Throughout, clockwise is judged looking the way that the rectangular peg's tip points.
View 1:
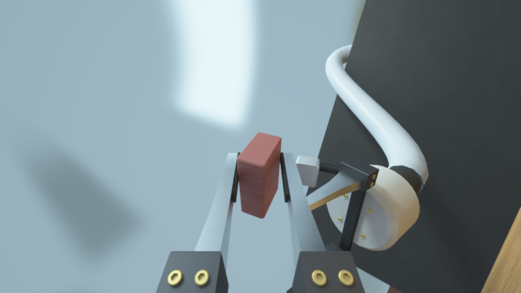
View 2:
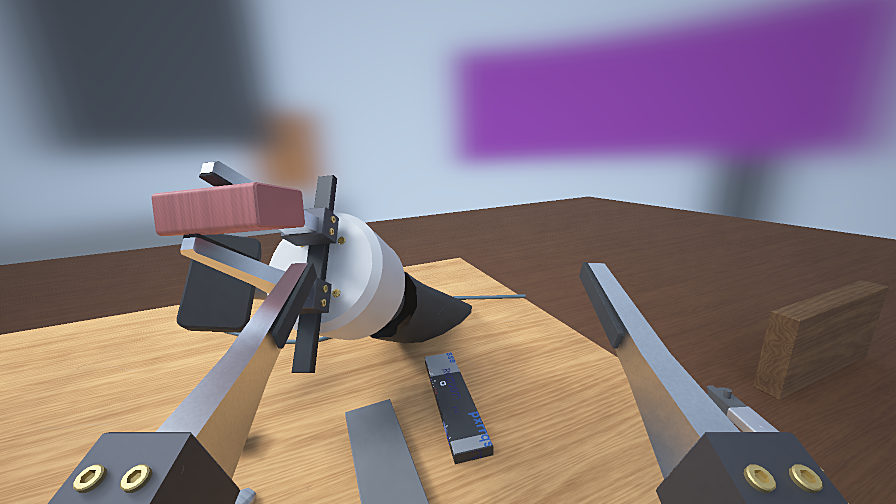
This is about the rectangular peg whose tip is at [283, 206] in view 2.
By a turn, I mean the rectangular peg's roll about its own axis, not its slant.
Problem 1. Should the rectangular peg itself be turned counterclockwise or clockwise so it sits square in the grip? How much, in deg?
Counterclockwise, 22.9°

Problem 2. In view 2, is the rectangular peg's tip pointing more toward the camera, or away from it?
Toward

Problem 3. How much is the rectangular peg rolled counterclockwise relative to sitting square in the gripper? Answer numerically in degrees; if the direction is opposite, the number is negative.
-22.9

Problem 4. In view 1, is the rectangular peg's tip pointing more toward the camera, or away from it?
Away
